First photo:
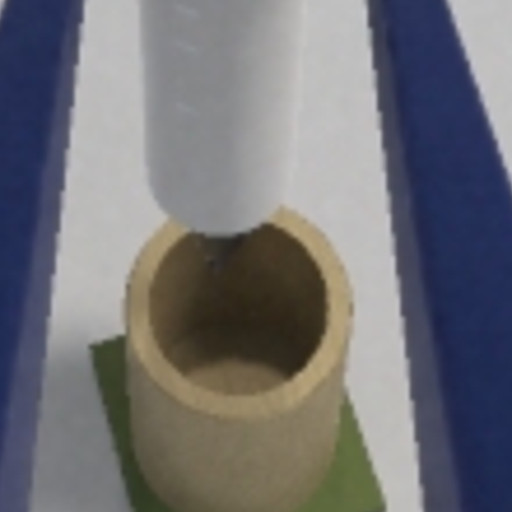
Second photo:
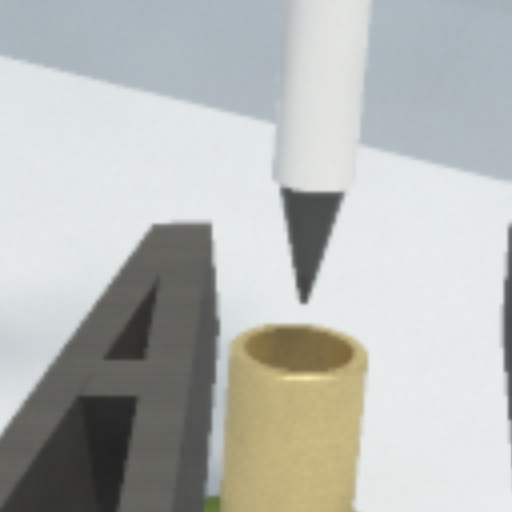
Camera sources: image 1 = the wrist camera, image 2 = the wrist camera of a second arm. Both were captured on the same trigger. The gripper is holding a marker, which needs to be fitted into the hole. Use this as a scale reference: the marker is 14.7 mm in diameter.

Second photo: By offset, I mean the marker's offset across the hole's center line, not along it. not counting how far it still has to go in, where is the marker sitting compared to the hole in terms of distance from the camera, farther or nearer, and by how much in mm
farther, 2.4 mm
